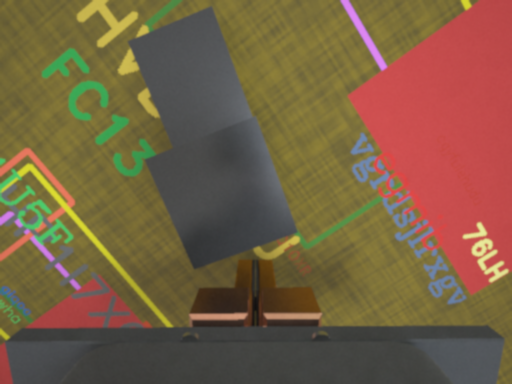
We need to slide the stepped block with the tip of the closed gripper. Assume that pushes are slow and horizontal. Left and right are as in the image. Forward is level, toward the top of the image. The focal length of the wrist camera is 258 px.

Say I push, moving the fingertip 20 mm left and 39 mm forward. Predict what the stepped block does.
It slides, and turns clockwise by about 20° (seen from above).

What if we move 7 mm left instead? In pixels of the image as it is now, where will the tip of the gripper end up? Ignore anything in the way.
(240, 282)

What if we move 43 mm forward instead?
(255, 190)

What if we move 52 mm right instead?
(370, 282)
